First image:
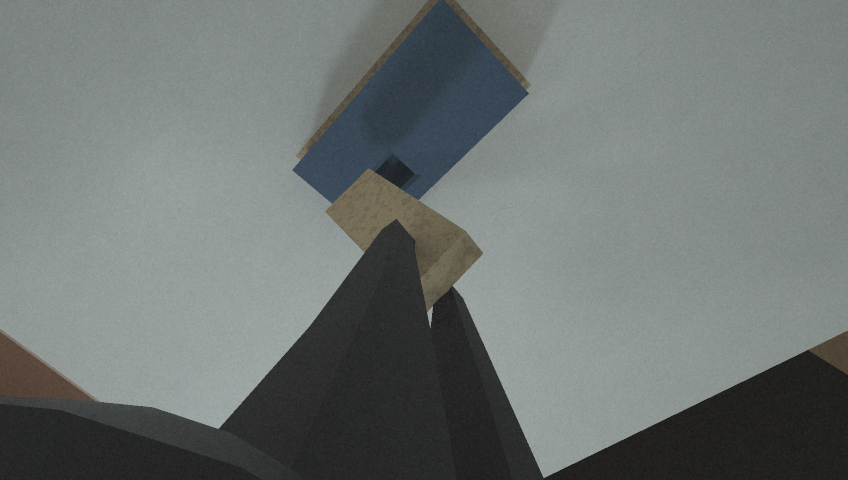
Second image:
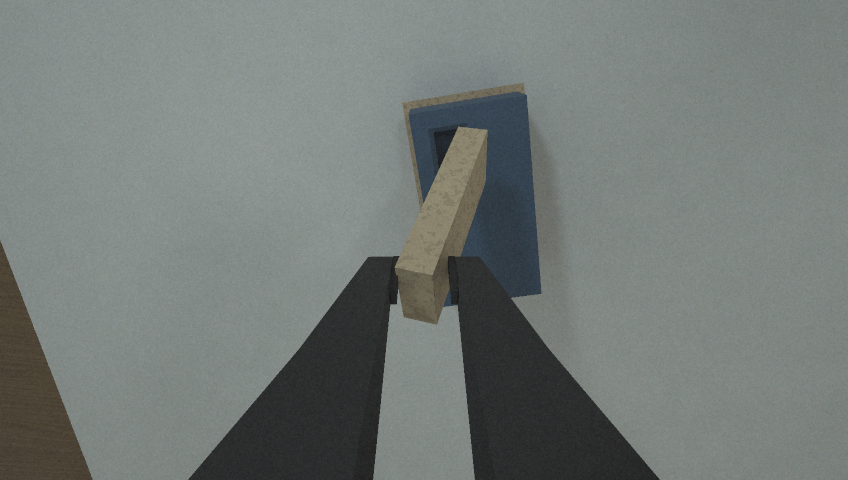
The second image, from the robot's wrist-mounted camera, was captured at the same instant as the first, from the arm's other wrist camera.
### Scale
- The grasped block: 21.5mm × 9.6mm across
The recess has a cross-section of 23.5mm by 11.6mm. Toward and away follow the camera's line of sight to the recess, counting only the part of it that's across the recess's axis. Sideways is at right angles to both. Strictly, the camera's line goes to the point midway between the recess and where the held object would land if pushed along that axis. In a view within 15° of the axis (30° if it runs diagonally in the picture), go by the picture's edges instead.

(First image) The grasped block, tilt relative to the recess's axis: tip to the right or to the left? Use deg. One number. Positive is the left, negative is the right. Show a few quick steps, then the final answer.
Tip at (355,198)
50 mm back along its center line: (422,254)
If it were straight, that would be at (322,270)
The difference has a component of 88.1 px to the right
At about 3.79 px/mm, that's 88.1 / 3.79 = 23.2 mm
Its rear end leans asin(23.2 / 50) = 28° that way, so its tip points to the left
Answer: 28

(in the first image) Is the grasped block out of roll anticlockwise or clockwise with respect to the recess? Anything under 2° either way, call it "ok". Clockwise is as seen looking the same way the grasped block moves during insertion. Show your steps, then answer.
Across its tip, its midline runs from (333,219) to (376,177)
Matched to the recess, that would run from (337,222) to (373,174)
So it's rolled about 9° clockwise
Answer: Clockwise

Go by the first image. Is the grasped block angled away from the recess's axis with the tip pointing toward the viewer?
No

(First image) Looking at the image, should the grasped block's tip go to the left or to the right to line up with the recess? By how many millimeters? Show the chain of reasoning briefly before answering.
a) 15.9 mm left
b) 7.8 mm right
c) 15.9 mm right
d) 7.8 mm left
Tip at (355,198), recess at (383,185)
Gap along the axis ≈ 16.2 mm
Pushed straight in, it lands at (362,183)
Its miss has a component of 20.3 px to the left
Scale that way ≈ 2.61 px/mm
Offset = 20.3 / 2.61 = 7.8 mm
Answer: b
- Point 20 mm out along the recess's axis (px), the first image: (376,205)
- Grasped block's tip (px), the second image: (472,155)
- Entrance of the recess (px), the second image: (453,161)
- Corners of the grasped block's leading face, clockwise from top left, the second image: (458,126), (487,129), (485,181), (459,177)
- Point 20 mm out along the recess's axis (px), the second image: (456,174)
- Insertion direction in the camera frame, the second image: [0.01, -0.37, 0.93]
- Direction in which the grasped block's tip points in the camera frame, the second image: [0.30, -0.71, 0.64]
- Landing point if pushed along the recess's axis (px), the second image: (468,146)

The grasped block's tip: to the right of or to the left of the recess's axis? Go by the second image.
Right
